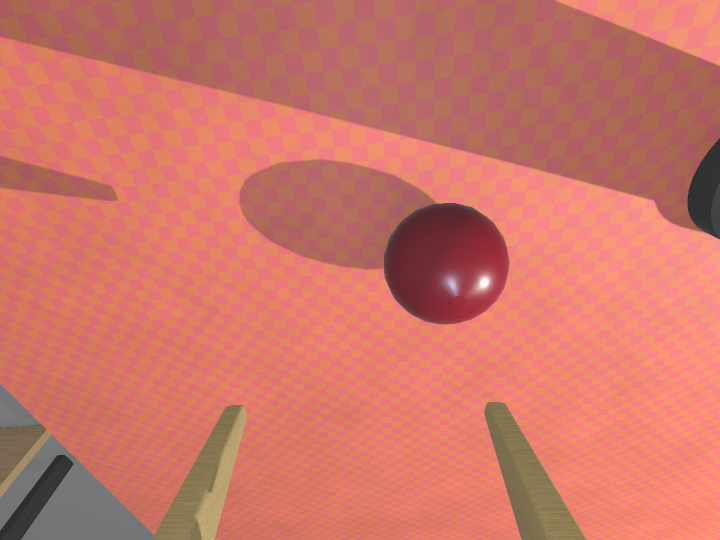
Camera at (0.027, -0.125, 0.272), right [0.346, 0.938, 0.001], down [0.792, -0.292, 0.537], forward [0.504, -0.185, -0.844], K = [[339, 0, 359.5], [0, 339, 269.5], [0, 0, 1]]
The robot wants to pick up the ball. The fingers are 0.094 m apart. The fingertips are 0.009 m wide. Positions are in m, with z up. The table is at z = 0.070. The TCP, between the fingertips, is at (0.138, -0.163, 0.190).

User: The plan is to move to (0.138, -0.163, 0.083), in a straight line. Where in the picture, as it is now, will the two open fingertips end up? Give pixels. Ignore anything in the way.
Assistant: (291, 267) and (434, 265)

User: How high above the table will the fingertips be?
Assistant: 0.013 m

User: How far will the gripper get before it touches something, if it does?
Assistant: About 0.052 m

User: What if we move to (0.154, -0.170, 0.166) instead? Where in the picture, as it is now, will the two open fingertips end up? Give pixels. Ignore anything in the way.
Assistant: (266, 388) and (462, 386)

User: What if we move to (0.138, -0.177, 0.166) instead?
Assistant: (234, 370) and (439, 367)

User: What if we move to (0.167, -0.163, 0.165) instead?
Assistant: (289, 400) and (479, 398)

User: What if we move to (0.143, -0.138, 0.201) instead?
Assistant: (305, 431) and (569, 429)

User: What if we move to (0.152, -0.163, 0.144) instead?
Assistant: (283, 349) and (462, 347)

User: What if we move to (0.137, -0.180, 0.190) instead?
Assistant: (207, 417) and (443, 414)

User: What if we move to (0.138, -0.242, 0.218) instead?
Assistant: (33, 527) and (291, 525)

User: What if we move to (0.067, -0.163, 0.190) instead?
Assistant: (117, 266) and (445, 261)
